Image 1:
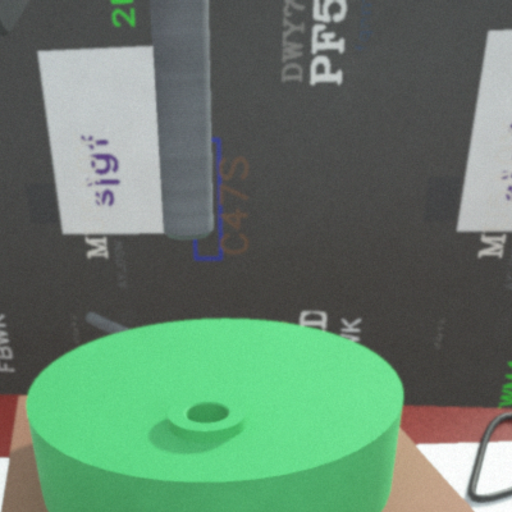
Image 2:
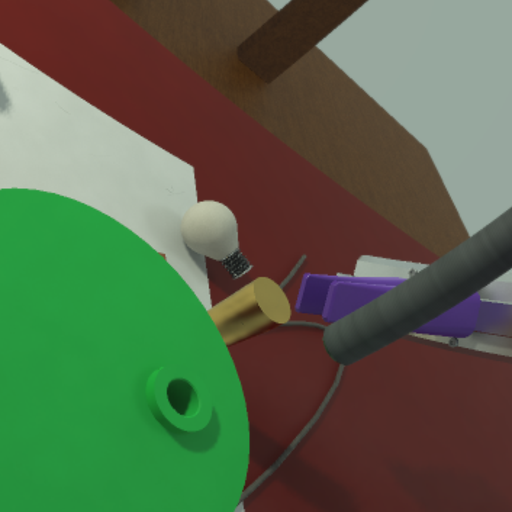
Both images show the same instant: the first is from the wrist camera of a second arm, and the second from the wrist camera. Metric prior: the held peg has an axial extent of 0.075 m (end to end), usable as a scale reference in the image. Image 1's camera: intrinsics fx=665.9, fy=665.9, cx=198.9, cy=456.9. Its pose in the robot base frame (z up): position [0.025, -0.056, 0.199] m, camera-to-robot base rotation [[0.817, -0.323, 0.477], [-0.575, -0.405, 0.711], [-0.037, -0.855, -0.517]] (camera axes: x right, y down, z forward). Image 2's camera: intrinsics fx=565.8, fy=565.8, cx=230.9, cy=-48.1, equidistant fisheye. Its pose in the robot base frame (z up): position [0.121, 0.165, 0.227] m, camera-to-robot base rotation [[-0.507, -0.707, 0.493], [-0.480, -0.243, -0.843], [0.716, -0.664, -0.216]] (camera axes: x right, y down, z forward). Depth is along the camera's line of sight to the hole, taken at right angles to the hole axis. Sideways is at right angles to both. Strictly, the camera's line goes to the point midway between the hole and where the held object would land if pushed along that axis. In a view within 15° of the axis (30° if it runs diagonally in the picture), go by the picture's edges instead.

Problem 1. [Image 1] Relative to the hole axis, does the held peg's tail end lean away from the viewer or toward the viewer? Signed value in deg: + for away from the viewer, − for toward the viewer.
0
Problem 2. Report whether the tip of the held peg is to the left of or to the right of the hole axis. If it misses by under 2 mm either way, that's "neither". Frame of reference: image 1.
left
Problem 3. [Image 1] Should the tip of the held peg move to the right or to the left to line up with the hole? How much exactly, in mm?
right, 2.5 mm
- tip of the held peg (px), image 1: (188, 235)
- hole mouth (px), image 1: (206, 412)
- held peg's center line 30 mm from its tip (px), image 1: (181, 58)
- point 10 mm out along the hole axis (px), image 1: (205, 372)
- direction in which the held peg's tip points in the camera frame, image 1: [0.03, 0.86, 0.51]
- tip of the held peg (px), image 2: (334, 347)
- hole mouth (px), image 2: (184, 397)
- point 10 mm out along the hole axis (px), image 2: (214, 385)
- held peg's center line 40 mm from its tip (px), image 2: (503, 244)
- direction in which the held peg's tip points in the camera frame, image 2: [-0.71, 0.67, 0.22]
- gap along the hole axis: 40.9 mm
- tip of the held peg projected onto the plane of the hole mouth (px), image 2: (195, 408)
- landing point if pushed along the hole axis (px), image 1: (196, 418)
